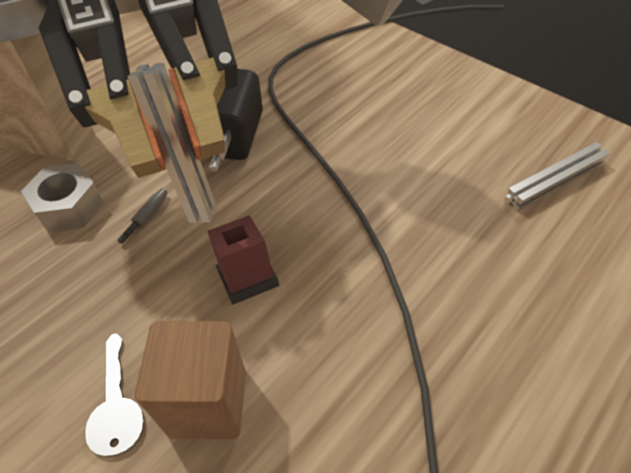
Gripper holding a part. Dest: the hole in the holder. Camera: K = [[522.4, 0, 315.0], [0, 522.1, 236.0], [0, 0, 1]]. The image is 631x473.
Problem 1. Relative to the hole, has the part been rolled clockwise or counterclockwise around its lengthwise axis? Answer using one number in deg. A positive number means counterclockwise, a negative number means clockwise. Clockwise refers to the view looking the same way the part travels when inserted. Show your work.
Across its tip, its midline runs from [193, 215] to [214, 214]
Matched to the hole, that would run from [192, 219] to [214, 211]
So it's rolled about 34° clockwise
Answer: -34
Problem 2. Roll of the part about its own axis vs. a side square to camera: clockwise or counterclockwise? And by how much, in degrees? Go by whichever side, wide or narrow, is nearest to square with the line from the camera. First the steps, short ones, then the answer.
Across its tip, its midline runs from [193, 215] to [214, 214]
Square to the camera, that would run from [192, 219] to [214, 211]
So it's rolled about 32° clockwise
Answer: 32° clockwise
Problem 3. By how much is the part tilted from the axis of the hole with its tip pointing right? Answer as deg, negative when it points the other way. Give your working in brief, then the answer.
Tip at [203, 215]
50 mm back along its center line: [162, 111]
If it were straight, that would be at [169, 112]
The difference has a component of 6.6 px left
At about 2.7 px/mm, that's 6.6 / 2.7 = 2.4 mm
Its tail end leans asin(2.4 / 50) = 3° that way, so its tip points right
Answer: 3
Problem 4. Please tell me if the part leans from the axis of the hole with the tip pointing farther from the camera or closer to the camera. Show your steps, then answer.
If it were straight, the part would be seen about 54° from end-on
It's seen about 57° from end-on
Its tail end leans 57 - 54 = 3° farther from the camera, so its tip points closer to the camera
Answer: Closer
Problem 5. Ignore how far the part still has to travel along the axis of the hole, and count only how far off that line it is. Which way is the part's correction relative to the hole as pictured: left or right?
Right
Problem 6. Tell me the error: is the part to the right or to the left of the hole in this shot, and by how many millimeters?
To the left, 10.9 millimeters
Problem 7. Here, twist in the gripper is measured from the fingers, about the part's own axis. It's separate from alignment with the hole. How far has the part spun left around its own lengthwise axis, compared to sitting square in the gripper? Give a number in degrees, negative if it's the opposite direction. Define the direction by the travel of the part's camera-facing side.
31
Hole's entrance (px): [235, 235]
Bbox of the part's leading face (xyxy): [189, 208, 217, 222]
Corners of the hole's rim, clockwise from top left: [221, 232], [242, 224], [249, 237], [227, 245]
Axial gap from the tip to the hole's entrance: 16.4 mm
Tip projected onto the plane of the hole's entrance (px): [212, 243]
